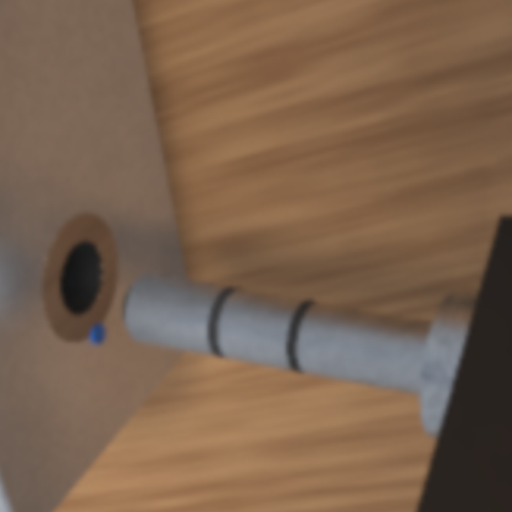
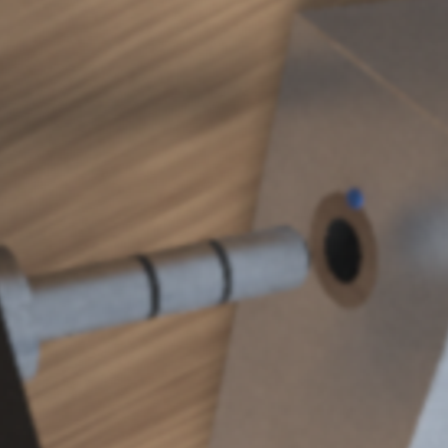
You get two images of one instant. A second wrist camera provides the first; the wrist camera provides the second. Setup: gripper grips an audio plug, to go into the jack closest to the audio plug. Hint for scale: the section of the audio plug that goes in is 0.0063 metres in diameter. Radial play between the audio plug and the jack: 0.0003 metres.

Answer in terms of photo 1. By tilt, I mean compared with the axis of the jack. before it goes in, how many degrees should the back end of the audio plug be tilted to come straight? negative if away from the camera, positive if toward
-1.9°
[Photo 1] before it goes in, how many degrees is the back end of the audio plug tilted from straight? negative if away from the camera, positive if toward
+1.9°
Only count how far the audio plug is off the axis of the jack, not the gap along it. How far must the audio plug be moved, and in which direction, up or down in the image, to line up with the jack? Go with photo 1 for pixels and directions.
1.6 mm up
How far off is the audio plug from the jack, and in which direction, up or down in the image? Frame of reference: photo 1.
1.6 mm down
